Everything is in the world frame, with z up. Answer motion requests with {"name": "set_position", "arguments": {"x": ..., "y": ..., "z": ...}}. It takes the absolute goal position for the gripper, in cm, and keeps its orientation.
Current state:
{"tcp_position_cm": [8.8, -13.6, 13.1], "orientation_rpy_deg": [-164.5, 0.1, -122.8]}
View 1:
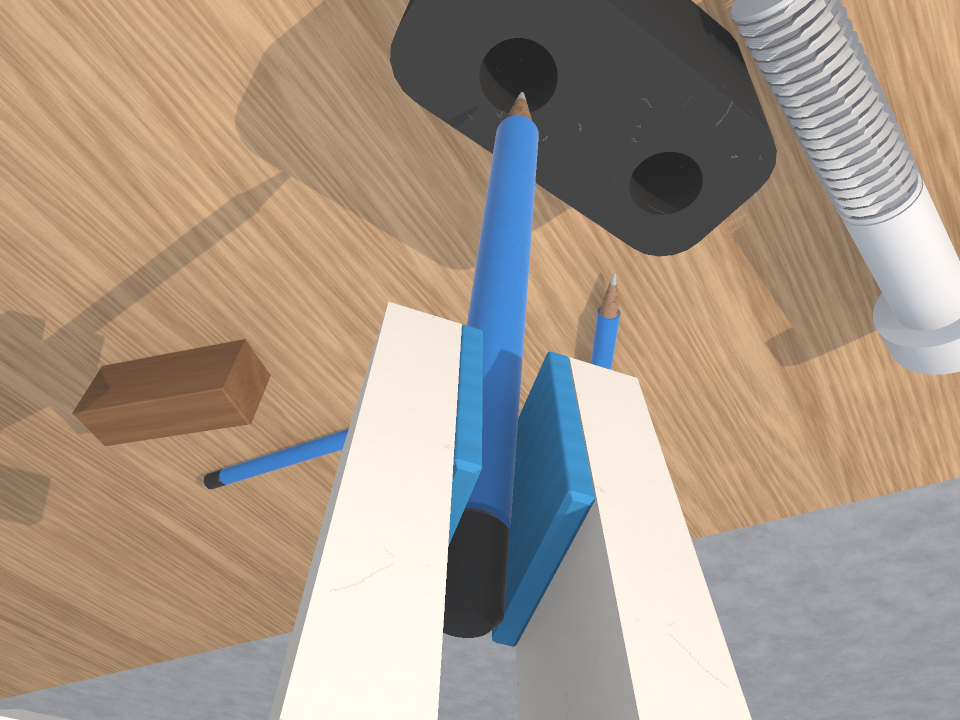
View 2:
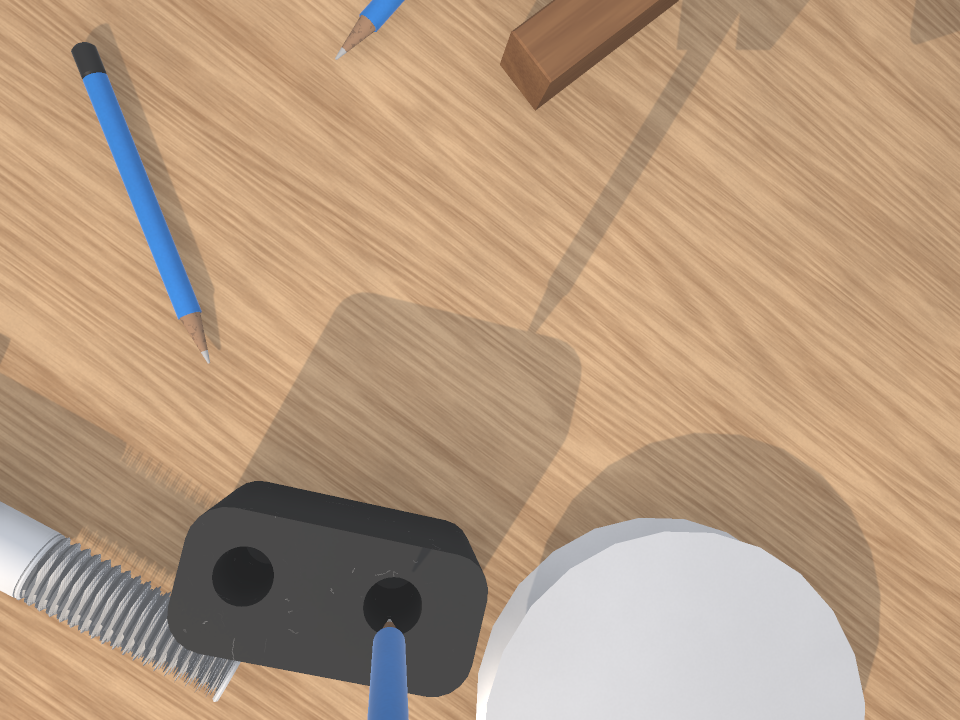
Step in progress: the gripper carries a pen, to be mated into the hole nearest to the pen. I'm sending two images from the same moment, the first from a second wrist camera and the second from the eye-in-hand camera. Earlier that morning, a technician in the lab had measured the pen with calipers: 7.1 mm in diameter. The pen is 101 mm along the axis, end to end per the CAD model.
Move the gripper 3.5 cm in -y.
{"name": "set_position", "arguments": {"x": 8.8, "y": -17.1, "z": 13.1}}
